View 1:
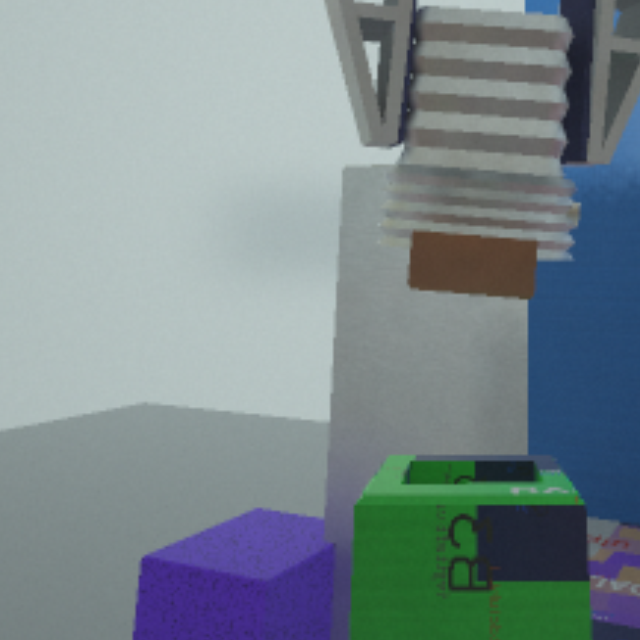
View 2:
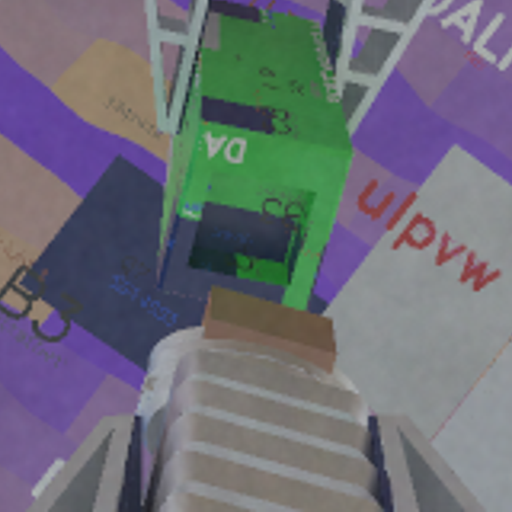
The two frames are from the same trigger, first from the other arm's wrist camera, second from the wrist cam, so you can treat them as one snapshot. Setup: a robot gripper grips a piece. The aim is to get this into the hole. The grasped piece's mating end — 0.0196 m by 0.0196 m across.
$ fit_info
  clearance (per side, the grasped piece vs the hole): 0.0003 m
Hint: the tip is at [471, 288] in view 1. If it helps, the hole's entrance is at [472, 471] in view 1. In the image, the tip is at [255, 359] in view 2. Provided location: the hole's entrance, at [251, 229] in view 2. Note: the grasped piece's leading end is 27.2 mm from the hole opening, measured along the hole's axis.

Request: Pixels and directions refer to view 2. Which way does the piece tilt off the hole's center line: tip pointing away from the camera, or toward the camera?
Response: away

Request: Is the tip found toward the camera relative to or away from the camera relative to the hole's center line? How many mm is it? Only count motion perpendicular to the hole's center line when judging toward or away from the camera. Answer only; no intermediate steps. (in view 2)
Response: away, 1.7 mm

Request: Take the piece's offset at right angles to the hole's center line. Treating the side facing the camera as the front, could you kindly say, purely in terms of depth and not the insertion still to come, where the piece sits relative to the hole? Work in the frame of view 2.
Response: Behind it

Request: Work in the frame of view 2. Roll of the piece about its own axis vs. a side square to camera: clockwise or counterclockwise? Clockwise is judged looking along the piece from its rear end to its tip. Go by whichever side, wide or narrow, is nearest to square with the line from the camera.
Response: clockwise

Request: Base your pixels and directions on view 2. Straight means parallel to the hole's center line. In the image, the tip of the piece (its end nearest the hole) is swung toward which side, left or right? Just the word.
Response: right

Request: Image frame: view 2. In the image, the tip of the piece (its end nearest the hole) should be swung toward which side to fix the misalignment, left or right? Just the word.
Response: left

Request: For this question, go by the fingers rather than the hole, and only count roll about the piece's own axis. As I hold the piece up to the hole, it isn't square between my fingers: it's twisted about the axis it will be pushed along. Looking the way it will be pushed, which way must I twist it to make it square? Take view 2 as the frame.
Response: Counterclockwise

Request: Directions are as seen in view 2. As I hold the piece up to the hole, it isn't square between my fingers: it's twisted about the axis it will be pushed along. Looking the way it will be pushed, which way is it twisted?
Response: Clockwise
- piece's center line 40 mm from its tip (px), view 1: [490, 54]
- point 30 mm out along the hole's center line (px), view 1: [471, 270]
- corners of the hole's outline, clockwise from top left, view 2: [212, 170], [316, 192], [289, 287], [186, 266]
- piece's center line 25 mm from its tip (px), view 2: [255, 493]
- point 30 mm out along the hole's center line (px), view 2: [259, 364]
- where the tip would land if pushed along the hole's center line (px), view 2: [248, 238]
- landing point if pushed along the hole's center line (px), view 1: [472, 469]
